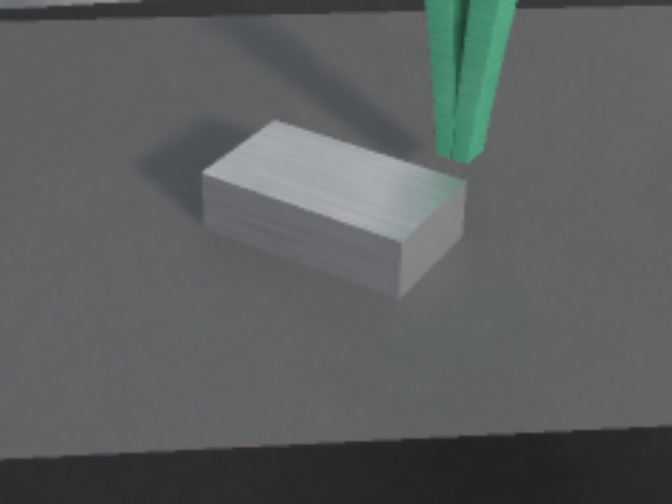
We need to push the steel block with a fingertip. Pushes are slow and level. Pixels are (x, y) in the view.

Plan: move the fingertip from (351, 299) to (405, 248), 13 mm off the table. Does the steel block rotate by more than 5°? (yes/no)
yes
